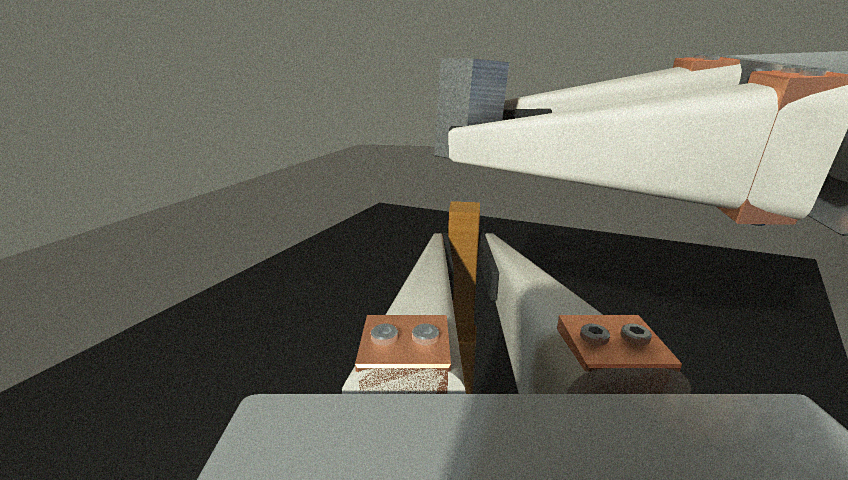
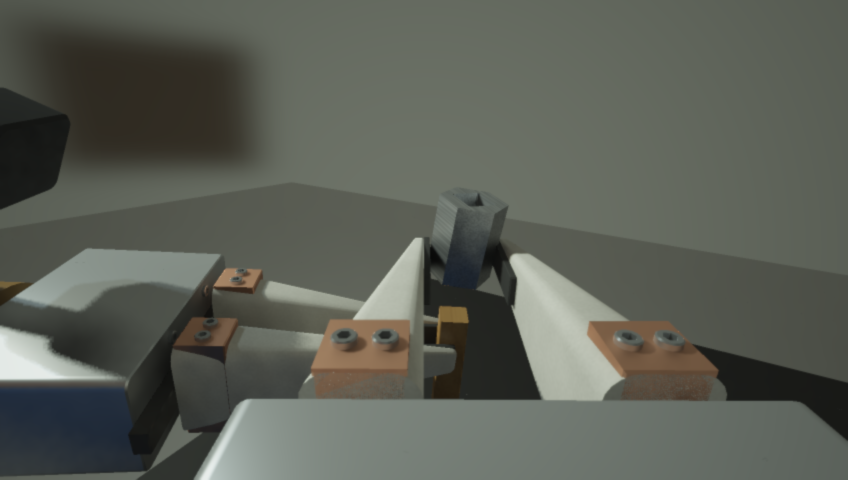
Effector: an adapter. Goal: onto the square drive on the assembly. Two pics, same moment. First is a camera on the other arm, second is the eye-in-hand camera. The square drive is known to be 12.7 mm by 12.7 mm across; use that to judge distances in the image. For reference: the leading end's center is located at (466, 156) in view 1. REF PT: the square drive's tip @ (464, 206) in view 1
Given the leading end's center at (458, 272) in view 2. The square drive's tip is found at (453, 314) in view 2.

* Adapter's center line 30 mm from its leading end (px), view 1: (474, 74)
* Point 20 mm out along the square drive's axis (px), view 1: (466, 159)
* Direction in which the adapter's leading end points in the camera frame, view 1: [-0.06, 0.93, 0.36]
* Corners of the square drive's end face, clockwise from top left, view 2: (439, 306), (466, 307), (468, 323), (440, 321)
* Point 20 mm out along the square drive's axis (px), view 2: (457, 275)
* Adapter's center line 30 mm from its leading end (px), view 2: (472, 209)
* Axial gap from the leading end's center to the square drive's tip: 21.3 mm
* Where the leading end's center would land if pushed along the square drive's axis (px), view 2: (453, 314)
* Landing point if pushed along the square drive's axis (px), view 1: (464, 206)

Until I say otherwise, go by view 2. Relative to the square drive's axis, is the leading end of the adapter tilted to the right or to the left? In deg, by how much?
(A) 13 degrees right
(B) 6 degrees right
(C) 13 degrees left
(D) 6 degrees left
D

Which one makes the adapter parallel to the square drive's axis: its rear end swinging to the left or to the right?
Left

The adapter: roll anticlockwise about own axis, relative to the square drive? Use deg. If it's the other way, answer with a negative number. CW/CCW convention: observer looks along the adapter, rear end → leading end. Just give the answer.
27

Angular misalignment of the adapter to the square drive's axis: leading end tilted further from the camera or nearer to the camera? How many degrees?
Further, 3 degrees

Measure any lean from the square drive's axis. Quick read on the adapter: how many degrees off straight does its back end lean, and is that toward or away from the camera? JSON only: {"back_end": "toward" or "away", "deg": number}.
{"back_end": "toward", "deg": 3}
